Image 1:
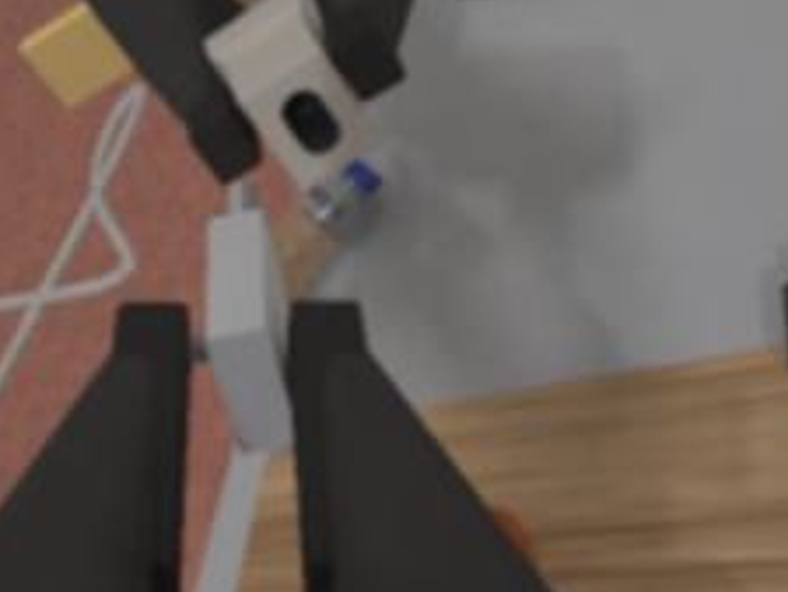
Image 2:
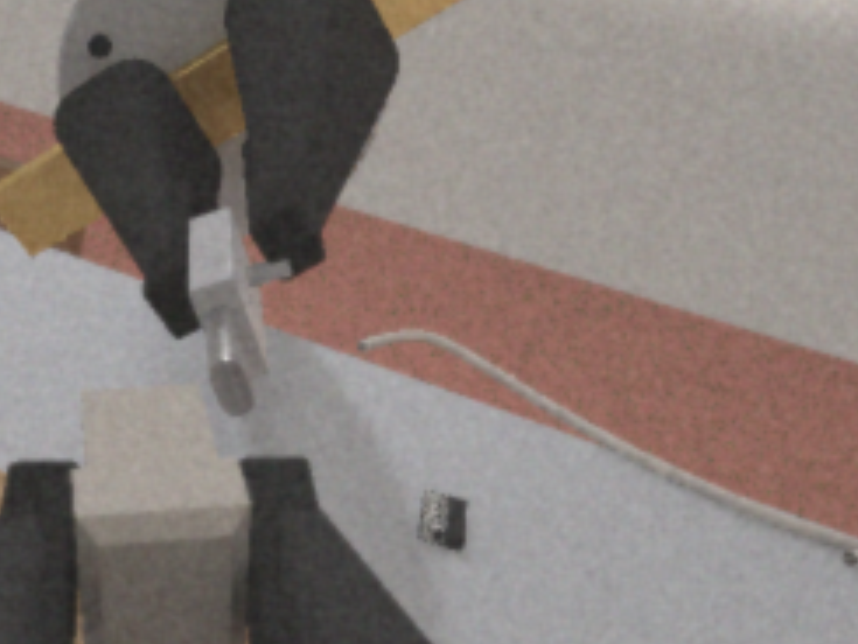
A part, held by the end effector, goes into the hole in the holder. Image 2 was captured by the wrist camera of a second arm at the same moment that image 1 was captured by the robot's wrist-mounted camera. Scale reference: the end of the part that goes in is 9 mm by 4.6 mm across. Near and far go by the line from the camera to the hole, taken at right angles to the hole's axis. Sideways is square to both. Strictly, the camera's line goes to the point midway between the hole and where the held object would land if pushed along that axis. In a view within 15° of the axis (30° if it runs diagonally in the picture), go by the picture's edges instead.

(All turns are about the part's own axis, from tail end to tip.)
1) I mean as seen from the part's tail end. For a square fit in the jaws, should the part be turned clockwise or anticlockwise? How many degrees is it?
13 degrees clockwise
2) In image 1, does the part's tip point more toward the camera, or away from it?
Away
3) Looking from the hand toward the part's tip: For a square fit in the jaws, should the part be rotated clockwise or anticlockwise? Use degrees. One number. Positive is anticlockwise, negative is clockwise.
-13
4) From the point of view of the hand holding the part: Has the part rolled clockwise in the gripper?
No
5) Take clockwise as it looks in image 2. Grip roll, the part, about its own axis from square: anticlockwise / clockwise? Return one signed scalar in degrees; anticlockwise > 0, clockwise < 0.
-13
